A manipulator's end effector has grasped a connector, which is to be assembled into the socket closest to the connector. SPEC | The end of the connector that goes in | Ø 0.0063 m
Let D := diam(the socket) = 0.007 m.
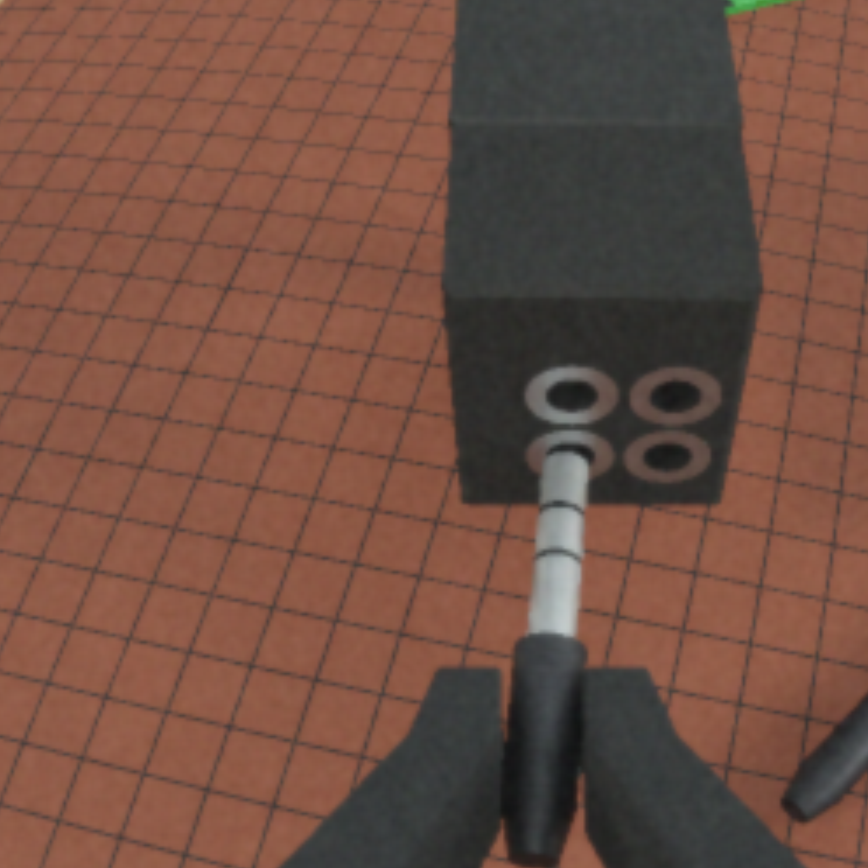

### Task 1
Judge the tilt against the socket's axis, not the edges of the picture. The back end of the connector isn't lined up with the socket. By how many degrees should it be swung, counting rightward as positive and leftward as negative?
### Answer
+4°
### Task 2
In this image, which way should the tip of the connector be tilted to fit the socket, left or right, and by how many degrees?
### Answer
Left, 4 degrees
